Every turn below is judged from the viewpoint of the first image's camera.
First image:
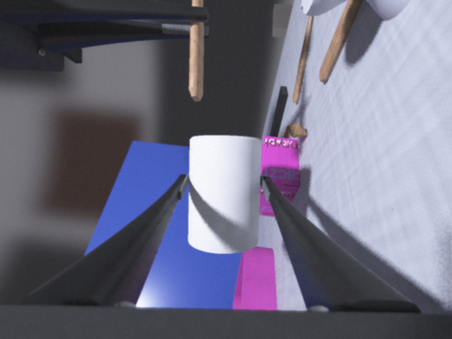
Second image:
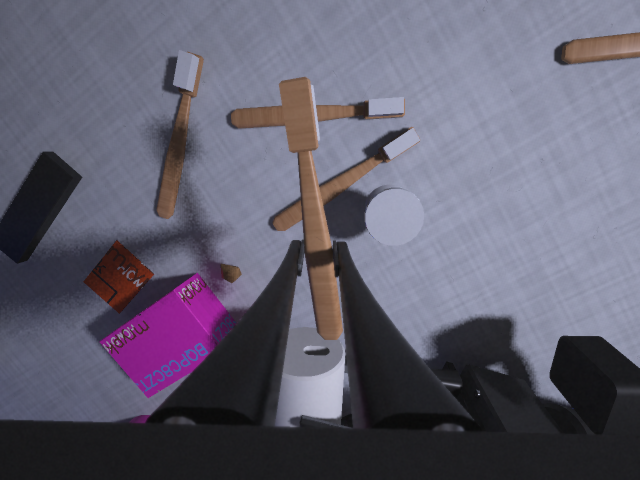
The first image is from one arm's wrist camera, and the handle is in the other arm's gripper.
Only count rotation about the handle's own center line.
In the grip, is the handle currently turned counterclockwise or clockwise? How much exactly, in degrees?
12 degrees counterclockwise

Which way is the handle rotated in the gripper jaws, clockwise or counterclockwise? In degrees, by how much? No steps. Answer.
12 degrees counterclockwise
